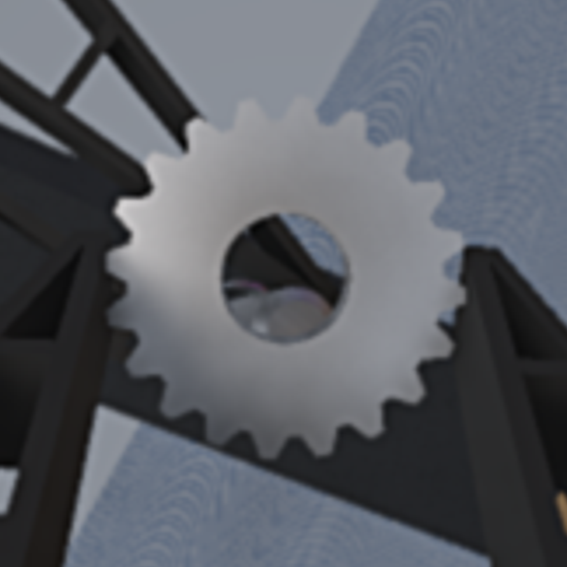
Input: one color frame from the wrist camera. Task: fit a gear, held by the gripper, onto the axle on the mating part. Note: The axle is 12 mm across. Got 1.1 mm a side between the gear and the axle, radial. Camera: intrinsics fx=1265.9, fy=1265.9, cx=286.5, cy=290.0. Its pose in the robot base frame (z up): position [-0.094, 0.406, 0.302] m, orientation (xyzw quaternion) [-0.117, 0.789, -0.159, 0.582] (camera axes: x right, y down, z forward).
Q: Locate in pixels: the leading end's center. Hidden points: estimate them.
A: [283, 275]

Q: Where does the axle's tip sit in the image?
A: [297, 332]

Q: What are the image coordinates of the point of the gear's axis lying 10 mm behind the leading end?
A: [285, 278]

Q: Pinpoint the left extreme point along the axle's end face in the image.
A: [267, 332]

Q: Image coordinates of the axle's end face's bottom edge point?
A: [297, 363]

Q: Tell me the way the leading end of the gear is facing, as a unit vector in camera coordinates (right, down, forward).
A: [-0.02, -0.05, 1.00]

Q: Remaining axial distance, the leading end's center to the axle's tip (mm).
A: Can't tell exactly when looking along the axis: roughly 12 to 30 mm. A side view would settle it.

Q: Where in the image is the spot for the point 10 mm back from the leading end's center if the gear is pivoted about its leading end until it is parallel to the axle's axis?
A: [302, 270]

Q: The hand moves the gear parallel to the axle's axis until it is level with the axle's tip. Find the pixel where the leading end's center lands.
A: [252, 283]

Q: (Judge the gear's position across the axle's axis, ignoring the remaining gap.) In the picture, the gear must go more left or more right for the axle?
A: More right

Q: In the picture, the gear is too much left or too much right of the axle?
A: Too much left

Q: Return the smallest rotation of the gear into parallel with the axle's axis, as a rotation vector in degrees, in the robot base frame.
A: [1, -8, 9]

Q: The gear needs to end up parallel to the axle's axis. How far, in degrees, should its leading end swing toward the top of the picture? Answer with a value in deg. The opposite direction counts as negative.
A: -5

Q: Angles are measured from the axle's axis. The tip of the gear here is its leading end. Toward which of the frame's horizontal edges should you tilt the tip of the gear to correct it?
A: Toward the bottom edge

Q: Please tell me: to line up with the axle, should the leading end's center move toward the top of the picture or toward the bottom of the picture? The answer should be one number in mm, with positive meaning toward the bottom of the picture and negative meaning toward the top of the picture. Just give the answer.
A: 6

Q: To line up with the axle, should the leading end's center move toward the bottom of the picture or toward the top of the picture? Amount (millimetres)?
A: Down, 6 mm

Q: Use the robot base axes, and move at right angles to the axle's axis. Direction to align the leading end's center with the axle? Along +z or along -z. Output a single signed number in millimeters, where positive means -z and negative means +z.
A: 8

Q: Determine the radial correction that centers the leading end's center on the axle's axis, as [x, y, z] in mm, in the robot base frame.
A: [-0.8, 3.6, -8.1]

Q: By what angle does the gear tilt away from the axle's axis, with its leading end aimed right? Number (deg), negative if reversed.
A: 10

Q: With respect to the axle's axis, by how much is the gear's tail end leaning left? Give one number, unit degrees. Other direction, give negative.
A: 10
